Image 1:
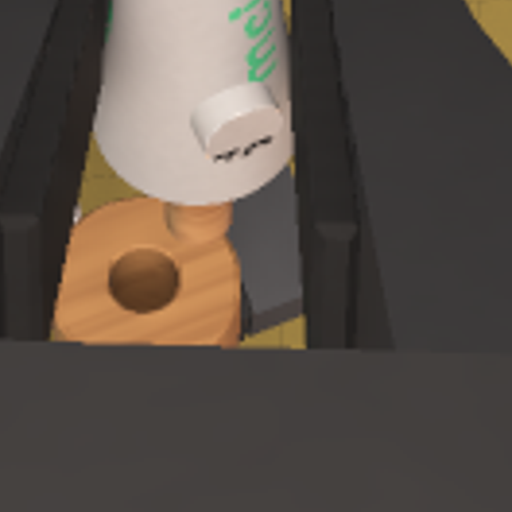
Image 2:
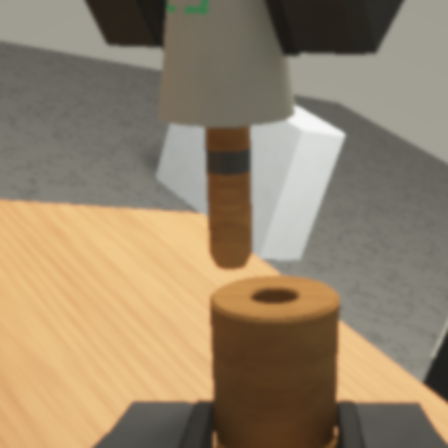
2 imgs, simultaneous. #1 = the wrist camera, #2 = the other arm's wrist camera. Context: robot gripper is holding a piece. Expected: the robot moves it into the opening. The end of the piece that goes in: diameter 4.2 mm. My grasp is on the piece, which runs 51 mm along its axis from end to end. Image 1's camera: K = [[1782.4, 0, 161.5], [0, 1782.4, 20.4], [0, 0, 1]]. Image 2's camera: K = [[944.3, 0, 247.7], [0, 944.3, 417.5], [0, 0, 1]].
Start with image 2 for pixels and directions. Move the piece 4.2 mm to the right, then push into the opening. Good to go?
Yes. It's already straight, so go ahead.
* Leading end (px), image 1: x=198, y=226
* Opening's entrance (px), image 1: x=143, y=278
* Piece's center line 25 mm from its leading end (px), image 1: x=196, y=5
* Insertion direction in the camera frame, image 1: [0.02, 0.57, 0.82]
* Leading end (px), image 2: x=231, y=265
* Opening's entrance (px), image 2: x=274, y=295
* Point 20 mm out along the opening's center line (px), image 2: x=273, y=81
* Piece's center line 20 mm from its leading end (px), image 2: x=225, y=44
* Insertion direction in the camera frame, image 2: [0.02, 0.89, 0.46]
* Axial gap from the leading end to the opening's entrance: 3.2 mm
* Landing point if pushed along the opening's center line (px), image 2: x=232, y=297
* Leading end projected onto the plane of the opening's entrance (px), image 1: x=198, y=249
